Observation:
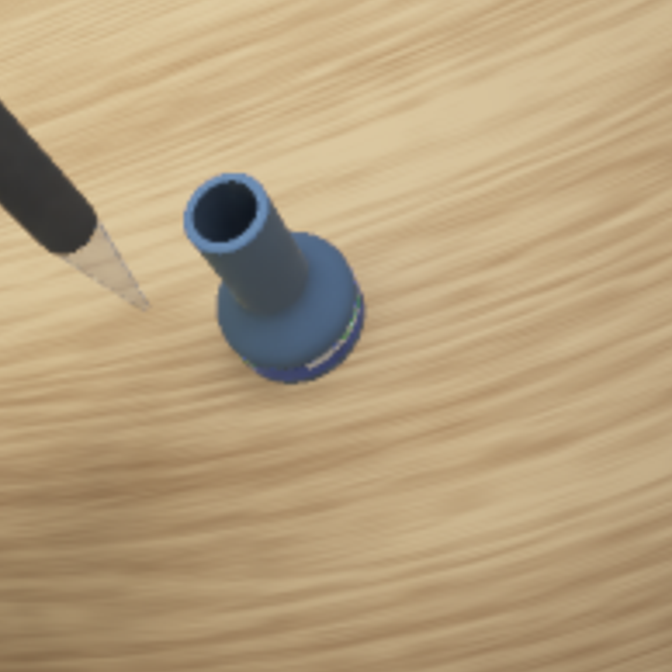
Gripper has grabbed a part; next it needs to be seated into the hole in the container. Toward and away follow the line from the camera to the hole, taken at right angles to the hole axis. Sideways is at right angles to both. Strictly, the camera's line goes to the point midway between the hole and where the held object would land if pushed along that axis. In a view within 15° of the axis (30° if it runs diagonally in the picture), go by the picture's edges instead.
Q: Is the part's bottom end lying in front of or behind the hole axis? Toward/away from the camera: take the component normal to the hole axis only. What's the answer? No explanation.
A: In front
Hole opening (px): (224, 211)
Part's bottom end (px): (145, 307)
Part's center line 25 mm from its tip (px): (97, 257)
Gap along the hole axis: 8.2 mm
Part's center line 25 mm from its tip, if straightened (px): (93, 258)
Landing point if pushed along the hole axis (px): (159, 321)
